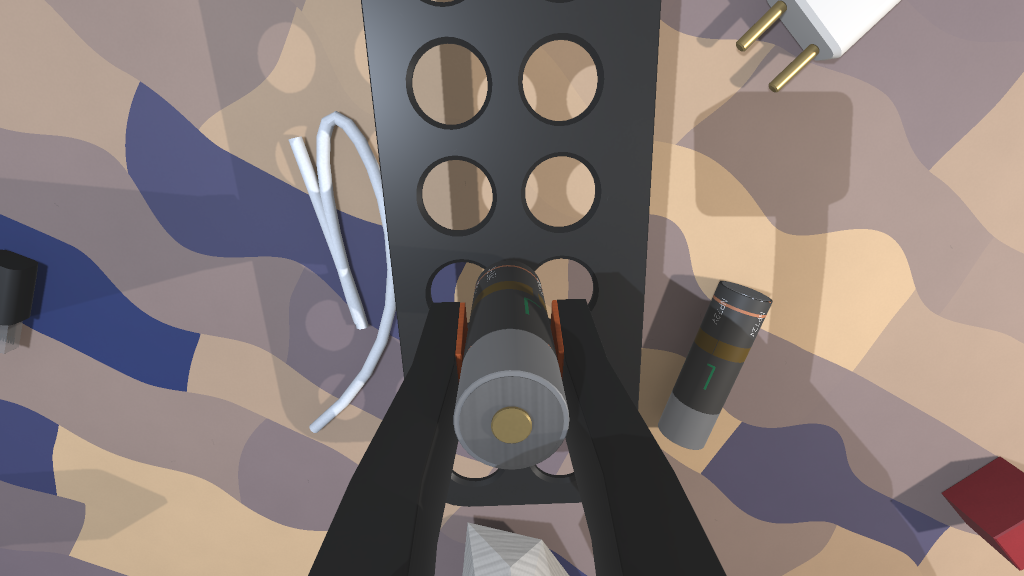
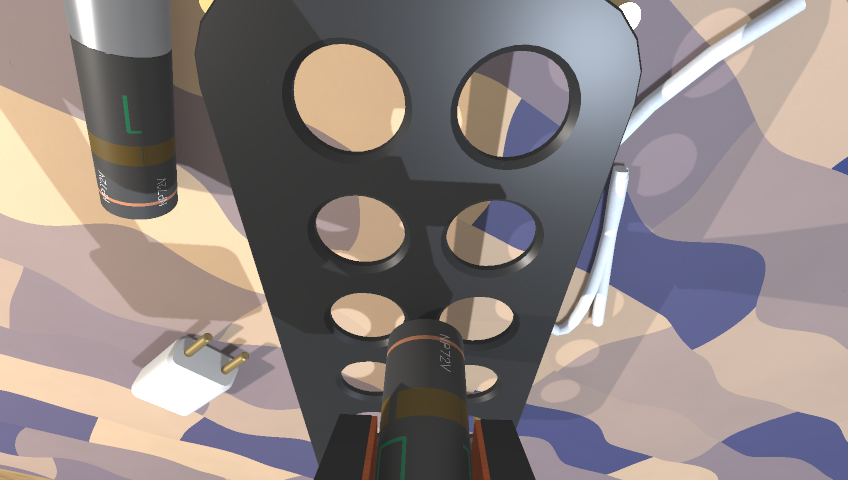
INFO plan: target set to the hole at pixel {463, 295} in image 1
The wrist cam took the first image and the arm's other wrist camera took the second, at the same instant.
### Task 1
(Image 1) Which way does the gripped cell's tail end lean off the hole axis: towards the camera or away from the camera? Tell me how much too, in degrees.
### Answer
away, 0.4°
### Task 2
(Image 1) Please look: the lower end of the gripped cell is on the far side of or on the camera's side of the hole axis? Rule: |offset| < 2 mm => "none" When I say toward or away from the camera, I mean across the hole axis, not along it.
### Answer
camera's side
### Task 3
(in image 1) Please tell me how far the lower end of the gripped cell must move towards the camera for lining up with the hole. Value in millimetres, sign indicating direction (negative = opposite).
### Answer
-4.3
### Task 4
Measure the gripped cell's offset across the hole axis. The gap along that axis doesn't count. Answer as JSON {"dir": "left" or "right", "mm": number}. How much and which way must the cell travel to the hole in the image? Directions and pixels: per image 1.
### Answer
{"dir": "left", "mm": 14.1}
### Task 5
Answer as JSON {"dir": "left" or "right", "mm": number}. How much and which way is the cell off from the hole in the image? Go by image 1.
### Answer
{"dir": "right", "mm": 14.1}
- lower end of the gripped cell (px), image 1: [508, 292]
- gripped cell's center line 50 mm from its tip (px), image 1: [510, 369]
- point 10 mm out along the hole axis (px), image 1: [460, 306]
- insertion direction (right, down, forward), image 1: [-0.01, -0.32, 0.95]
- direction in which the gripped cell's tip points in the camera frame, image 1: [-0.01, -0.33, 0.94]
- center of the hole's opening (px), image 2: [476, 325]
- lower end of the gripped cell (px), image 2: [425, 342]
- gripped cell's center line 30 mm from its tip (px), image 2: [424, 452]
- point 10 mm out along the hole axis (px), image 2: [479, 355]
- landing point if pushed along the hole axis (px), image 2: [425, 329]
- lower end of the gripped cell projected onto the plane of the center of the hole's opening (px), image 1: [508, 287]
